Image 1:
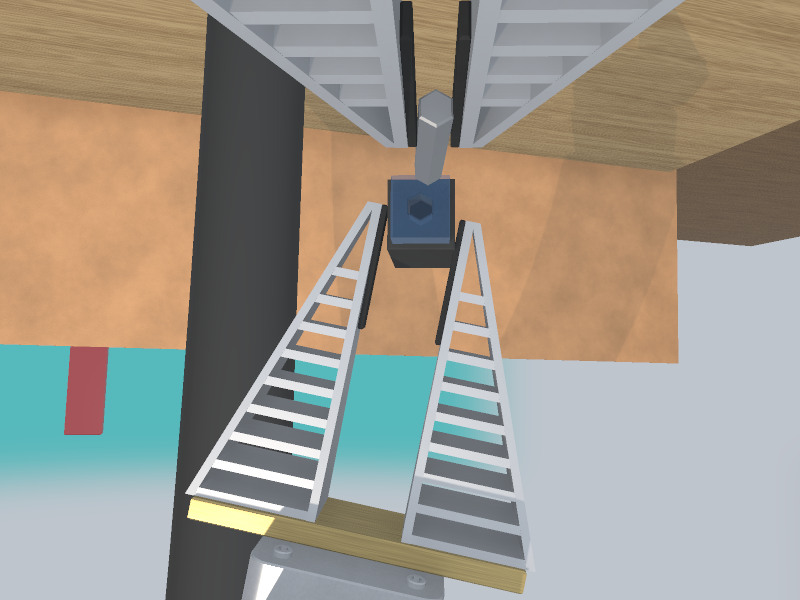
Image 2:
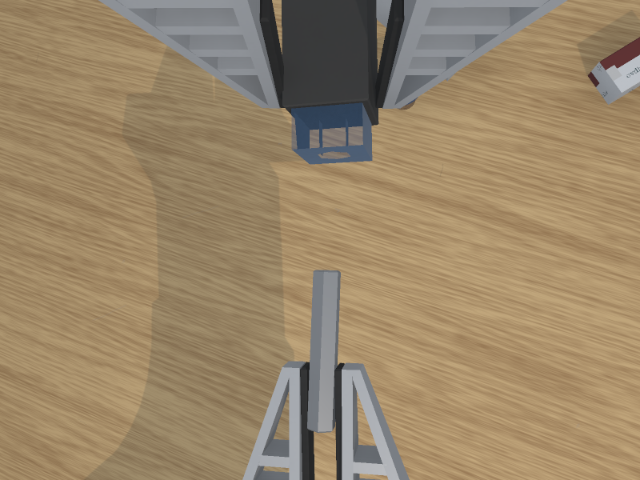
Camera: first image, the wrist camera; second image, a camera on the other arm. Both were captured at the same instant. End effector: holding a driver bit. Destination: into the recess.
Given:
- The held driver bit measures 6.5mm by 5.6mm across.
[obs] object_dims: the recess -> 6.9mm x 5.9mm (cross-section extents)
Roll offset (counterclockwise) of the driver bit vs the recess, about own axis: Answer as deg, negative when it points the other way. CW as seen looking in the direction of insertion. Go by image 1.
1
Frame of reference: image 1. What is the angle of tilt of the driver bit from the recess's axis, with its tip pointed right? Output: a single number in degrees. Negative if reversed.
-3
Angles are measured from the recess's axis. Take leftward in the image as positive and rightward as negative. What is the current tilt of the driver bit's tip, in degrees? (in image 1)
3°
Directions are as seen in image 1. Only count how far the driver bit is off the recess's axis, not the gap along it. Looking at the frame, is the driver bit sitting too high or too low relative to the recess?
Too high
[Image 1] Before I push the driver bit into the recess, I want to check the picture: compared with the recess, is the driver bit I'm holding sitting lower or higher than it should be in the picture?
higher
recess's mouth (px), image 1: [420, 206]
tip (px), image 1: [427, 171]
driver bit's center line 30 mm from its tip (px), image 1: [434, 119]
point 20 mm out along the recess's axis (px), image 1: [418, 184]
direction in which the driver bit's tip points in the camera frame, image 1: [0.00, 0.09, 1.00]
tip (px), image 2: [327, 270]
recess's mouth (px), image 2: [334, 155]
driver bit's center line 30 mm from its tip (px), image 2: [322, 406]
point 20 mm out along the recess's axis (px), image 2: [335, 245]
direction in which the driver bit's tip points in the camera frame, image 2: [0.04, -1.00, 0.05]
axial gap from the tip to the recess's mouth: 25.5 mm
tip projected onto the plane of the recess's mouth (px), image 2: [325, 157]
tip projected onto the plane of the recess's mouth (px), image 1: [429, 200]
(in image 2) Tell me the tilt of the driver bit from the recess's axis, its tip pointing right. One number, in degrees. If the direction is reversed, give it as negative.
3
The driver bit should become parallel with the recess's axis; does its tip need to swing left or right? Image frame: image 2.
left
